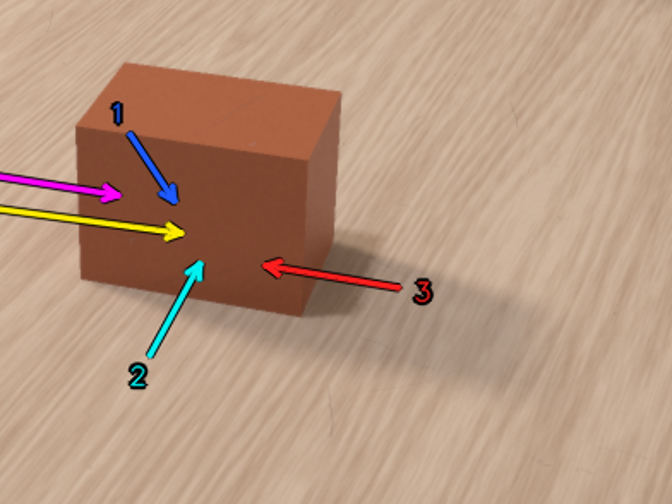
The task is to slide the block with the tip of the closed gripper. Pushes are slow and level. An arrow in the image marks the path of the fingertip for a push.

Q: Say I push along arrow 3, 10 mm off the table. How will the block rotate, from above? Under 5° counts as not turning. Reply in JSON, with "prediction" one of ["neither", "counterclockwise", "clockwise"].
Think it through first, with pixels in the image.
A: The push goes from (398, 287) to (266, 265).
In the image, it goes mostly left.
The center of mass is at (210, 186). Projected to the push's height, it's at (209, 226).
The push's line passes below the center of mass.
Pushing left, below the center of mass, turns it clockwise.
Answer: {"prediction": "clockwise"}
